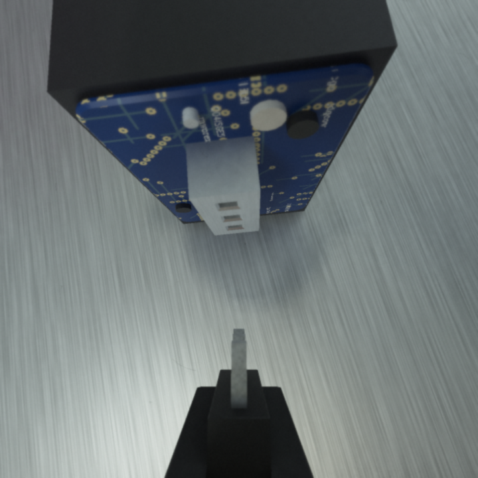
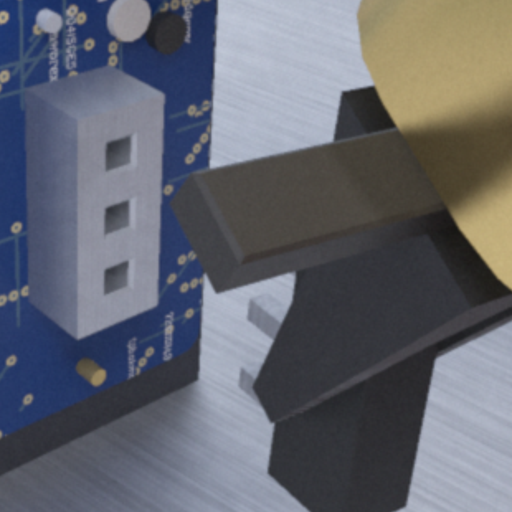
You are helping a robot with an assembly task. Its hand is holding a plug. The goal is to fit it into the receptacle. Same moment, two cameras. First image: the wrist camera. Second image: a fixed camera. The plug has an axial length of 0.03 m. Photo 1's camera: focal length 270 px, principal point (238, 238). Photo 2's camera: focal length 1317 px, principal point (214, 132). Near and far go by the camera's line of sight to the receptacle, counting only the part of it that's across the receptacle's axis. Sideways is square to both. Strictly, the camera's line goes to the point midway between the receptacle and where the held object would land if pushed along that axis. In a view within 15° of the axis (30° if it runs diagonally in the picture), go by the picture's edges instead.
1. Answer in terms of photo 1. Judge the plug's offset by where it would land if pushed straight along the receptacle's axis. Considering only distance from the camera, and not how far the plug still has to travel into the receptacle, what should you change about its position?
Move it farther from the camera
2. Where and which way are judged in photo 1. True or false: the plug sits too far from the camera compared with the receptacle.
False
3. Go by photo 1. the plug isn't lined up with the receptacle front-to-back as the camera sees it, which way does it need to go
back, away from the camera
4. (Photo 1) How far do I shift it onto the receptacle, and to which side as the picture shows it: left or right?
1.0 mm to the right
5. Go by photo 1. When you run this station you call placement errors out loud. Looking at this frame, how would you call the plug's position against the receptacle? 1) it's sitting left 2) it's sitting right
1
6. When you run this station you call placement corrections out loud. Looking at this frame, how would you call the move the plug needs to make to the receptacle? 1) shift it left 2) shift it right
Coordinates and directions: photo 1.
2
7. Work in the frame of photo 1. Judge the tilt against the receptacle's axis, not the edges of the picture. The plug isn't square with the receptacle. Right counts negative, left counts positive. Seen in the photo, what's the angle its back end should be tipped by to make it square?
-5°
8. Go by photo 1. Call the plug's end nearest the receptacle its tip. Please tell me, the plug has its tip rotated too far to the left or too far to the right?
Too far to the right.
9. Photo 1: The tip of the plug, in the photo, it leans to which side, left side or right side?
right
